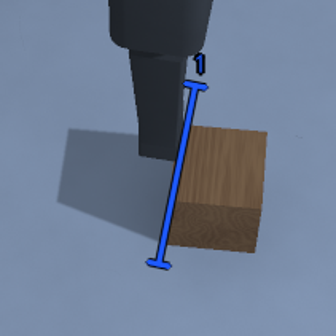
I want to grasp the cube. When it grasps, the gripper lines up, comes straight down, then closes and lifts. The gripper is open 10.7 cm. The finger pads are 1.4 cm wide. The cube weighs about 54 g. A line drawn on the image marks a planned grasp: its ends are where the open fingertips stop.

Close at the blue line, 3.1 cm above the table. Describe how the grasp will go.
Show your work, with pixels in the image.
Open fingertips: [158, 264] and [195, 85]
Way in: clear.
The fingers overlap it by 1.4 cm from their tips.
Width at the pads: 4.4 cm
Once gripped, the pads press on it head-on.
Weight: about 54 g
Center of mass: [216, 189], 2.0 cm horizontally from the middle of where it's gripped
The pads can hold that.
Answer: It's held firmly, and lifts cleanly.
